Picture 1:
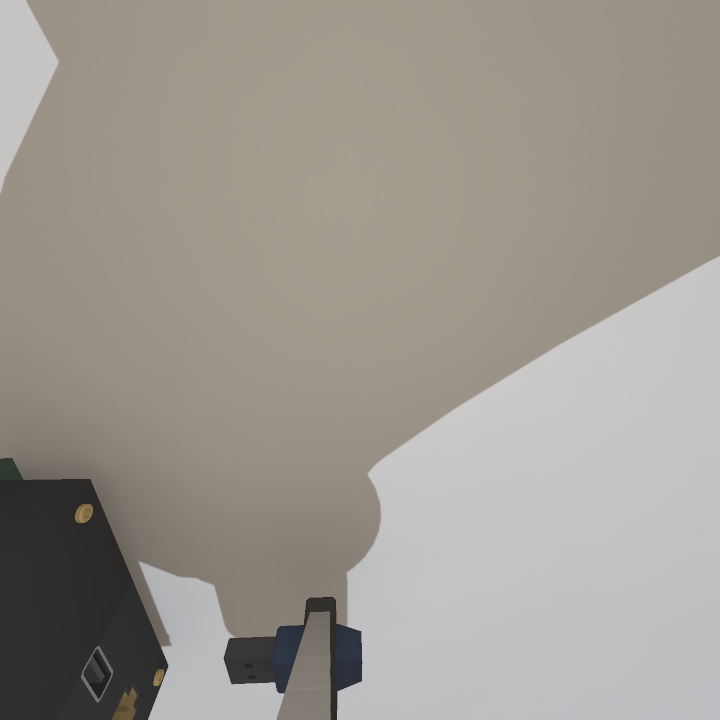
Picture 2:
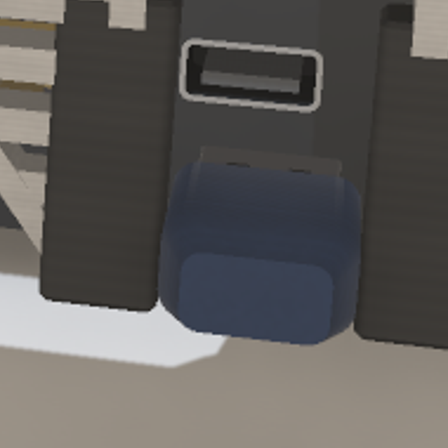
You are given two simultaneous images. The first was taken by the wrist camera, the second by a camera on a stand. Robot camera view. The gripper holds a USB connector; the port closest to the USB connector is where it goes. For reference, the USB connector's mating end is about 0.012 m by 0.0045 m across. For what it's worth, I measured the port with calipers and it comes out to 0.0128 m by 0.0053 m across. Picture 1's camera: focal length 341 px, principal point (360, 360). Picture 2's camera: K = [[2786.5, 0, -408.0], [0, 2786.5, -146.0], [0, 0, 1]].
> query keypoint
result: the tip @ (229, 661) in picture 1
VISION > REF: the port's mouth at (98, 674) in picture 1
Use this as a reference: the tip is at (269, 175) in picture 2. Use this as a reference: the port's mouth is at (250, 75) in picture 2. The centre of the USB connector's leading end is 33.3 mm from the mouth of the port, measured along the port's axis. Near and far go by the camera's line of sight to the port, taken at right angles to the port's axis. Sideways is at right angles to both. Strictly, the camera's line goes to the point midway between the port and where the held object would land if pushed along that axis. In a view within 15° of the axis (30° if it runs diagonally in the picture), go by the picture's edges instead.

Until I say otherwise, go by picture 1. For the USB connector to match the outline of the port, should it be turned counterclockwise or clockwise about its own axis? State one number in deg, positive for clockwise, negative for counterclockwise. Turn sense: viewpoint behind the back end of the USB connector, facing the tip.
0
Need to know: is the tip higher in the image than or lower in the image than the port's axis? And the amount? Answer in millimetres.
higher, 2 mm
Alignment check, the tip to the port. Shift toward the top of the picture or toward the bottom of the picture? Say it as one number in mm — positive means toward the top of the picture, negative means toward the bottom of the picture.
-2
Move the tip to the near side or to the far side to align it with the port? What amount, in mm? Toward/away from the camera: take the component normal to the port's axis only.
far side, 3 mm
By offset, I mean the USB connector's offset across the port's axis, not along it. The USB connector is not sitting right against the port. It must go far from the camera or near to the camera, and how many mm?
Far from the camera, by 3 mm.
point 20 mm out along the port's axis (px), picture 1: (178, 671)
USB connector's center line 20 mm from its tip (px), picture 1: (309, 658)
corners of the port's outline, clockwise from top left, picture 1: (97, 647), (111, 674), (98, 700), (82, 673)
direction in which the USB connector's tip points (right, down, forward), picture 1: [-1.00, 0.01, -0.03]
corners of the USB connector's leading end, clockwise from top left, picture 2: (202, 144), (340, 158), (336, 207), (198, 192)
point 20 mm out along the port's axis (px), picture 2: (239, 129)
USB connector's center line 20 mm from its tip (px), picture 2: (261, 245)
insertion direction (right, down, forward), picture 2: [0.27, -0.18, 0.95]
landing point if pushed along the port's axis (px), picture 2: (283, 80)
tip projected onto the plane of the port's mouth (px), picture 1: (94, 666)
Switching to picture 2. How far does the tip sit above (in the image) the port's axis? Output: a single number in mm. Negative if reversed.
0
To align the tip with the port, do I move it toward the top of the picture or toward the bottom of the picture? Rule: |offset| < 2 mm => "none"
none
